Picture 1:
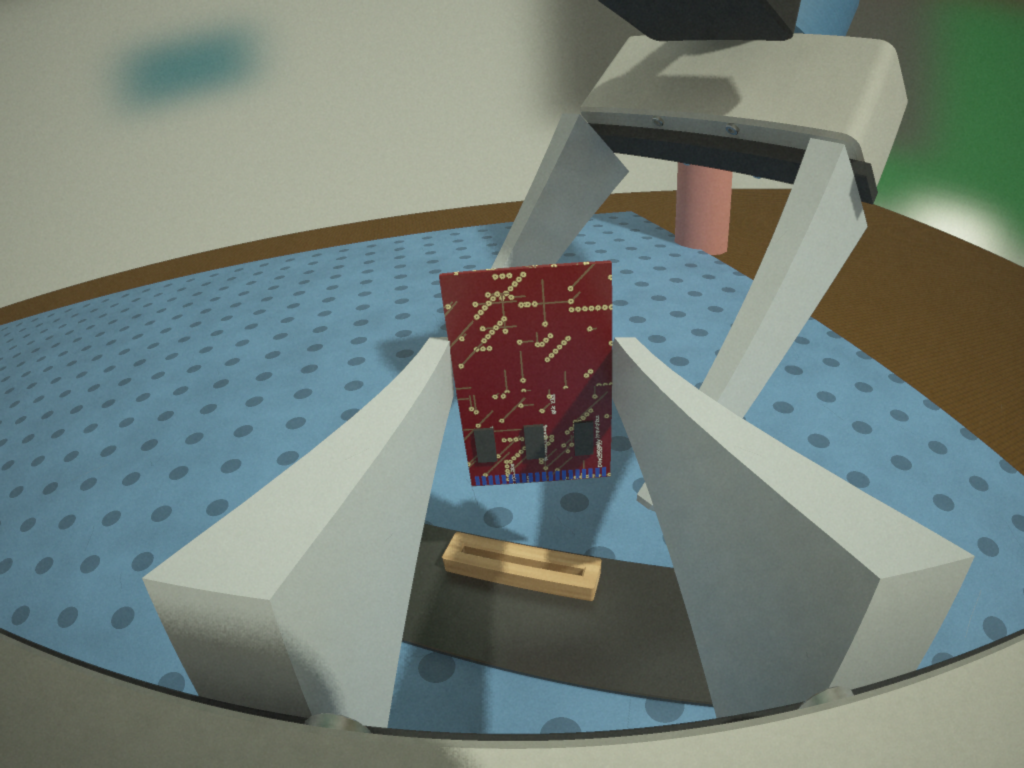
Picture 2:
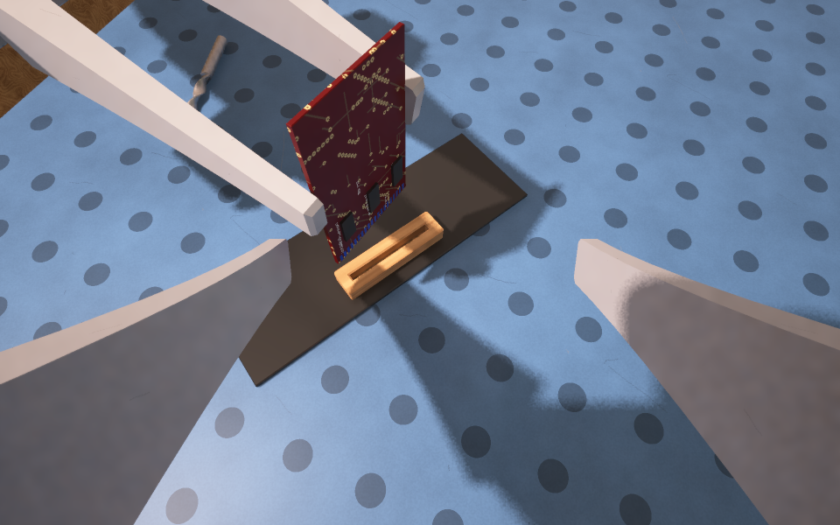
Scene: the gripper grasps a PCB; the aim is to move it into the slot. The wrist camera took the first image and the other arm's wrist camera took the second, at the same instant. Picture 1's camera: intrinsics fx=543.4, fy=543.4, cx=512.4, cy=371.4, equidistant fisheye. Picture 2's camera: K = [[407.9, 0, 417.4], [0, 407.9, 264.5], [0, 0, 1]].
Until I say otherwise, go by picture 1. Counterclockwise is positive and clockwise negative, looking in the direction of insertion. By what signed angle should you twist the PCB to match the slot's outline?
-18°

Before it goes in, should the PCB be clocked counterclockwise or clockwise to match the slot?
clockwise

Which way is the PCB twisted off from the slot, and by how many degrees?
Counterclockwise, 18°

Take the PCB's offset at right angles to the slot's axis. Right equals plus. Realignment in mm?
-8.0 mm
